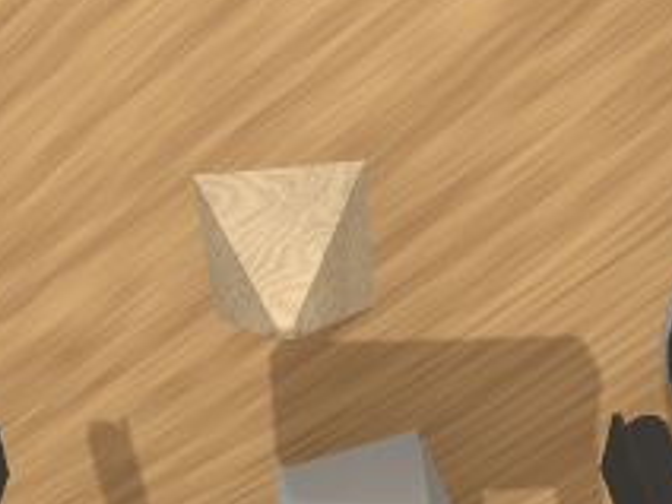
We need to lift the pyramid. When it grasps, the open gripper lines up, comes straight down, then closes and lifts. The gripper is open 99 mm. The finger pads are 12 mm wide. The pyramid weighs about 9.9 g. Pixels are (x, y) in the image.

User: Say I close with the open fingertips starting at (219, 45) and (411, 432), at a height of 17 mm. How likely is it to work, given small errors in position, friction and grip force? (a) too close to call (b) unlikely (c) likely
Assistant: a
